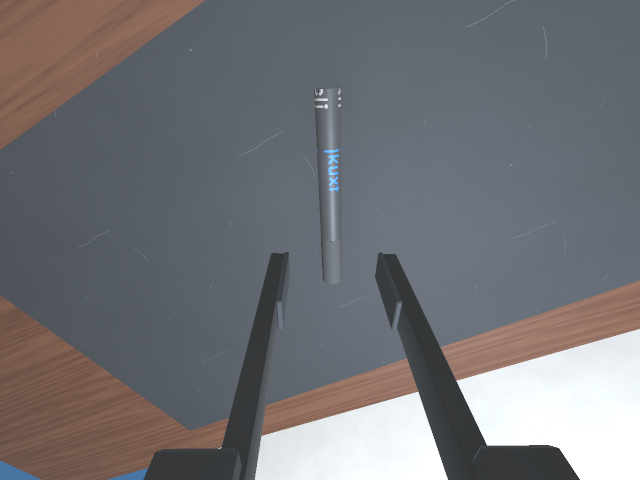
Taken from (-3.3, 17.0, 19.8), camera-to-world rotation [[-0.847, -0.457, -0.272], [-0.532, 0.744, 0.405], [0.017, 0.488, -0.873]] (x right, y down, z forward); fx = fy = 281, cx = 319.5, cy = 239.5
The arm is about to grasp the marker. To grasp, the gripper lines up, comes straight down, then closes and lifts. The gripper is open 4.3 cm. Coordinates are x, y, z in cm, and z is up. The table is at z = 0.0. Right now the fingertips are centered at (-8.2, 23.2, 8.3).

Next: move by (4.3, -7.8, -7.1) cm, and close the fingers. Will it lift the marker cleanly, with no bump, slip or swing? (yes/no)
no

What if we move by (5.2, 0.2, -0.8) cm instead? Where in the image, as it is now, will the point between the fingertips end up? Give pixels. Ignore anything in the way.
(238, 210)

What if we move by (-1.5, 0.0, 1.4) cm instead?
(361, 296)

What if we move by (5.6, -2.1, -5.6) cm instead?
(267, 142)

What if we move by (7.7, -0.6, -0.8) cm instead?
(193, 167)
